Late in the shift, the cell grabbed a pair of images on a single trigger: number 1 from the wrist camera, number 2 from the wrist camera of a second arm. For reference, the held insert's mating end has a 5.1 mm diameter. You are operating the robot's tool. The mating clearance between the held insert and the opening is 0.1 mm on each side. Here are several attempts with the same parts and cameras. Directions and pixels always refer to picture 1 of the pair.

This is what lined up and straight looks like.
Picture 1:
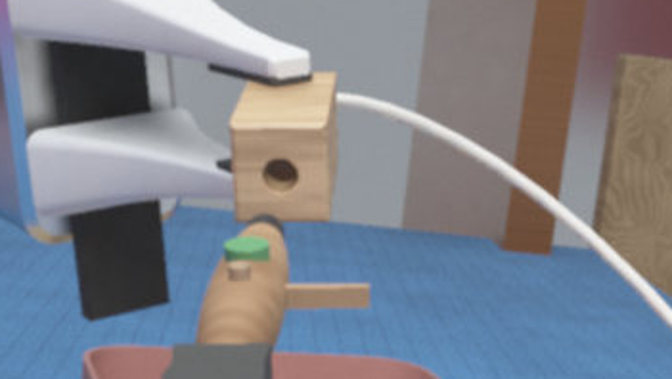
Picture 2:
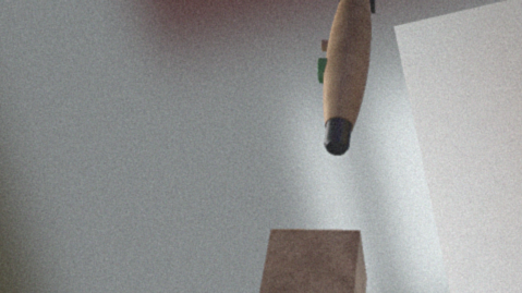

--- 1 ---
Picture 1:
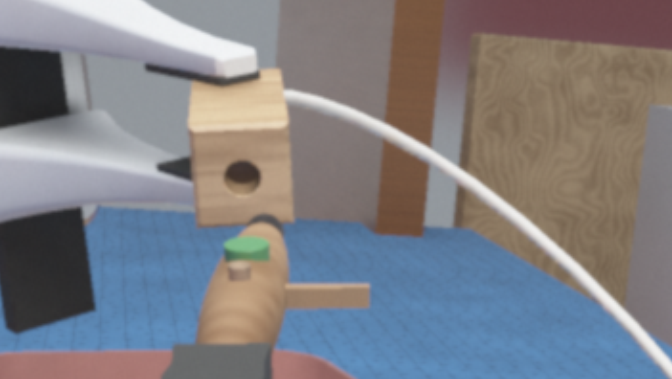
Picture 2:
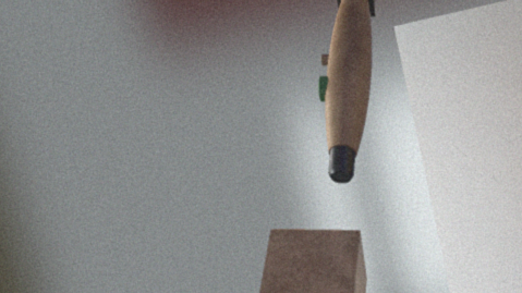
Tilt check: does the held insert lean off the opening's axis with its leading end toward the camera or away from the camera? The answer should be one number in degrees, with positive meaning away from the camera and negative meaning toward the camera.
1
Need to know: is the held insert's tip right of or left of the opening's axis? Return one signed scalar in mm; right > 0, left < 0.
2.7
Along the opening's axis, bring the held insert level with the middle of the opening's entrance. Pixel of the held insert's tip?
(261, 184)
